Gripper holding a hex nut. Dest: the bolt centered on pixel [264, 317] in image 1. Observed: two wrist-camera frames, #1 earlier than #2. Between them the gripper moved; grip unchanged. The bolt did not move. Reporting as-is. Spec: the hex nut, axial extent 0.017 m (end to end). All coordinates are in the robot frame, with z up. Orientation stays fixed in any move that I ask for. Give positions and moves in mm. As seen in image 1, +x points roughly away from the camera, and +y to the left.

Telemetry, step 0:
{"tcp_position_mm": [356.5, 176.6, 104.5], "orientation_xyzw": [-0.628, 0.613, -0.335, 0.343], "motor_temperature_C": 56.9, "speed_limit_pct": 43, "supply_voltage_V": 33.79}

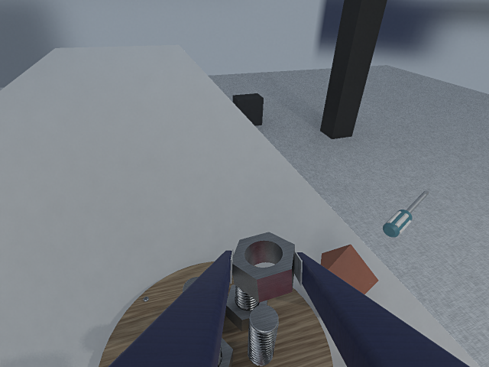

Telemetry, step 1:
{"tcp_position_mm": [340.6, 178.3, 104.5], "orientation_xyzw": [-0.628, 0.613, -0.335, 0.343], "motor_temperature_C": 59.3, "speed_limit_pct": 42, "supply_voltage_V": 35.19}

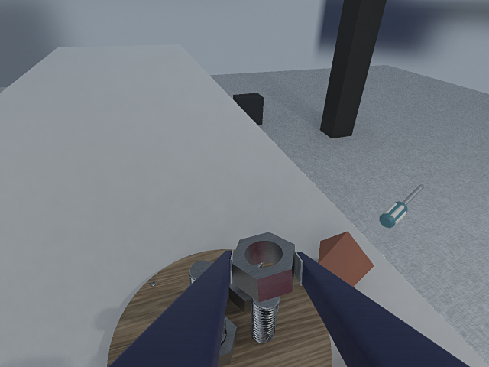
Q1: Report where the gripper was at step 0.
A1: [356.5, 176.6, 104.5]
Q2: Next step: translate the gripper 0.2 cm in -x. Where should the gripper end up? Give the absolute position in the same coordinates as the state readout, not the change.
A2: [338.6, 178.3, 104.5]
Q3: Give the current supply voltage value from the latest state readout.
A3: 35.19 V
